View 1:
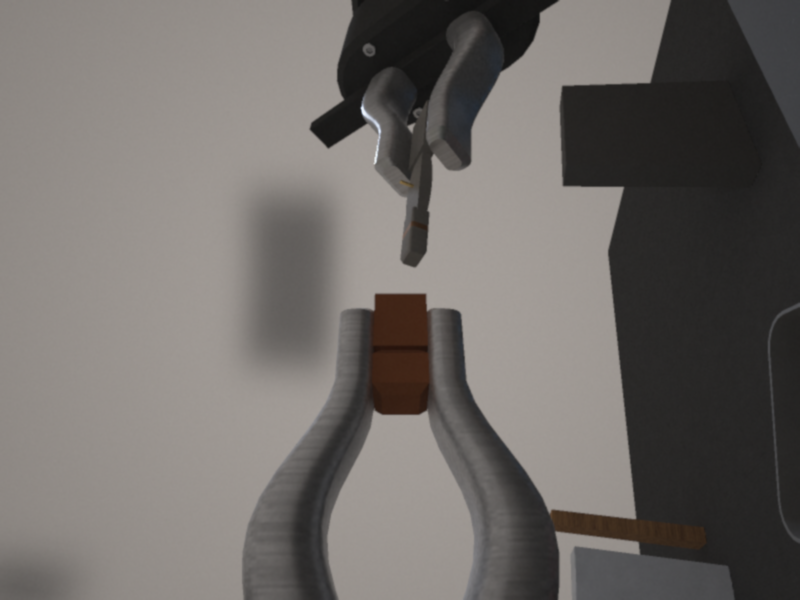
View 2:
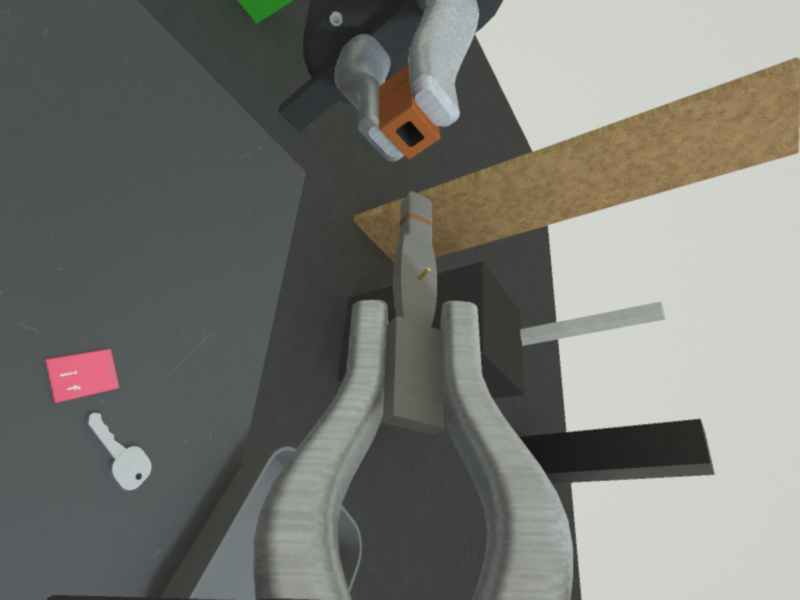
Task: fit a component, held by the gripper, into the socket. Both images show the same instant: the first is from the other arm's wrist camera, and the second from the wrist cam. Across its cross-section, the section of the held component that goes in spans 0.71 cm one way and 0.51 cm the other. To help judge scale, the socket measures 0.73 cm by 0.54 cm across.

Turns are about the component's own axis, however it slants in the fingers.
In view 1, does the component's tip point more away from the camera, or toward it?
Toward
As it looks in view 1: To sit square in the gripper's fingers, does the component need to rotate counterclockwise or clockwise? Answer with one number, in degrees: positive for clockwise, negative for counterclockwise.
+31
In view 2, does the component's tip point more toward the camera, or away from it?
Away
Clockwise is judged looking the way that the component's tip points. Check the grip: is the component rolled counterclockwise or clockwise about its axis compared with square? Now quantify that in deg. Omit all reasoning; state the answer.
Clockwise, 31°
